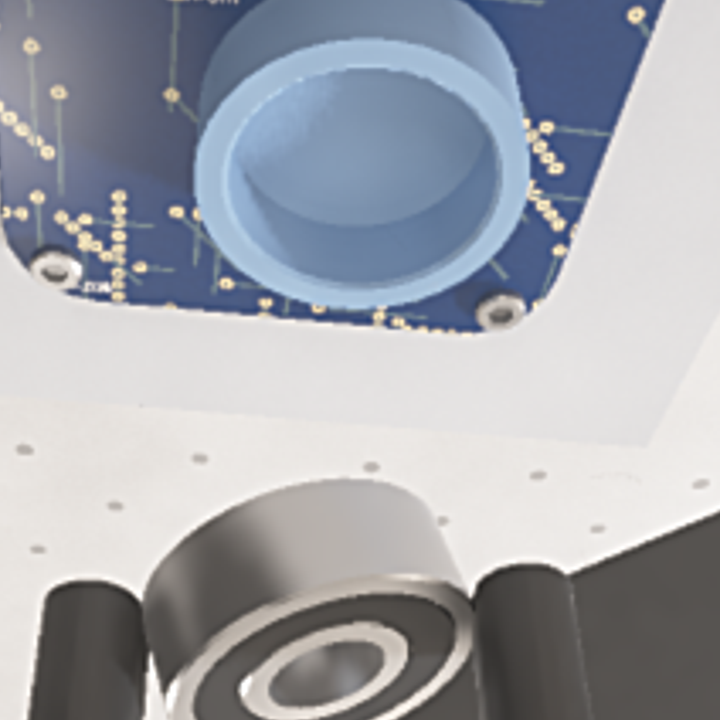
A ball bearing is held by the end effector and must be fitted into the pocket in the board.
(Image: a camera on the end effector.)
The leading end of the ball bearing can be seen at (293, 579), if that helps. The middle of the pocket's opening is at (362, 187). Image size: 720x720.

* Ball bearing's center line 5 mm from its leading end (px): (311, 631)
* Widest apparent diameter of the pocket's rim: 270 px
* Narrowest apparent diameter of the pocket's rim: 214 px
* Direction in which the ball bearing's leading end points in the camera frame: [-0.31, -0.76, 0.57]
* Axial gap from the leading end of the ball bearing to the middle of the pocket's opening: 37 mm
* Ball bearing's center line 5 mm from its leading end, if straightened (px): (293, 634)
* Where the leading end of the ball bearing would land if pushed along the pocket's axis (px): (293, 253)
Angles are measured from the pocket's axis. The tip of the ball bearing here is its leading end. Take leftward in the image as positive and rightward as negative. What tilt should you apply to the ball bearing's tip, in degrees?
-17°
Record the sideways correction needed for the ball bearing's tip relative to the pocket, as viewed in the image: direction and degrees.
Right, 17°
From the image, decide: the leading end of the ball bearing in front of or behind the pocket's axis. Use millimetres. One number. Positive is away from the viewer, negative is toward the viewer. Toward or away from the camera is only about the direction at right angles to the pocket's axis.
8
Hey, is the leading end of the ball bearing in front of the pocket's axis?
No
